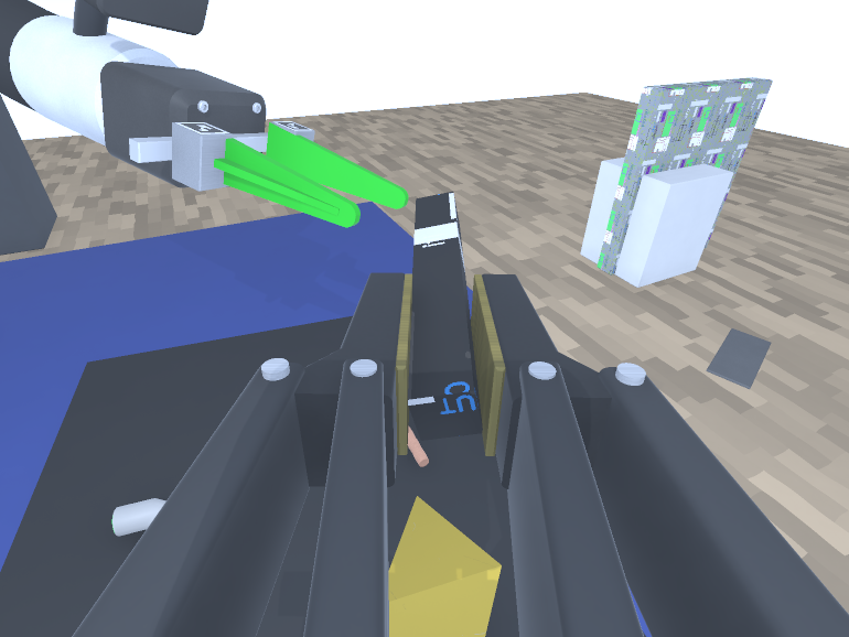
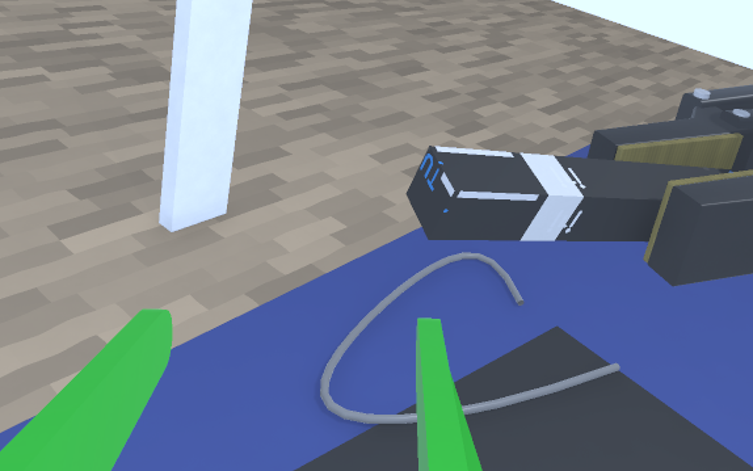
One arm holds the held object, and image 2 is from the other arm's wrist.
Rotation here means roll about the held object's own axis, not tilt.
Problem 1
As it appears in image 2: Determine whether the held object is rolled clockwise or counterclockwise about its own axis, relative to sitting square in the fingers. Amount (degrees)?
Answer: Clockwise, 13°
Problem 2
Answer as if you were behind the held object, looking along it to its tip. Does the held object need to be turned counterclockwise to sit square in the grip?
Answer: No
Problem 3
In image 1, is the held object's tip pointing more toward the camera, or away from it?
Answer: Away
